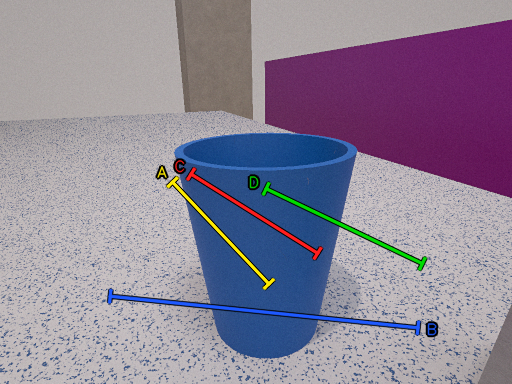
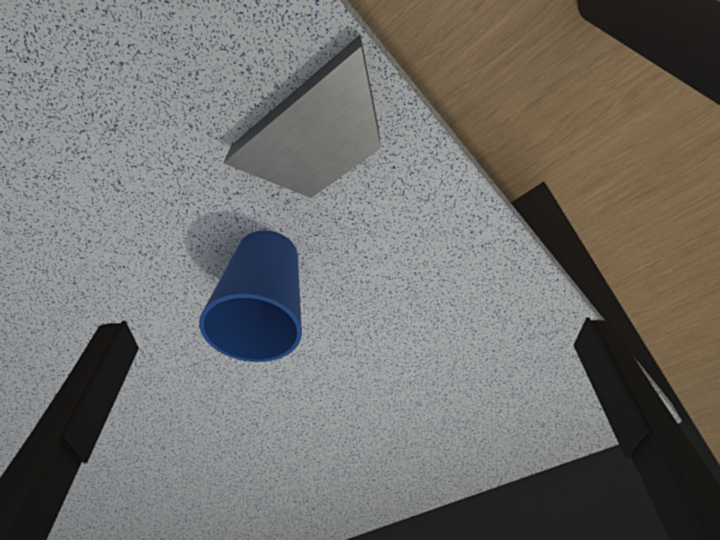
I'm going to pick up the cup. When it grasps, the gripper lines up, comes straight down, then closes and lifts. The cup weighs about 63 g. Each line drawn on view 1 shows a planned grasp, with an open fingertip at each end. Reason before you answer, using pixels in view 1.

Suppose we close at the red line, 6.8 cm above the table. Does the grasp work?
Open fingertips: (191, 174) and (317, 253)
Way in: clear.
The fingers overlap it by 2.2 cm from their tips.
Width at the pads: 7.1 cm
Once gripped, the pads press on it about 5° from head-on.
Weight: about 63 g
Center of mass: (265, 244), 1.6 cm horizontally from the middle of where it's gripped
The pads can hold that.
Answer: Yes
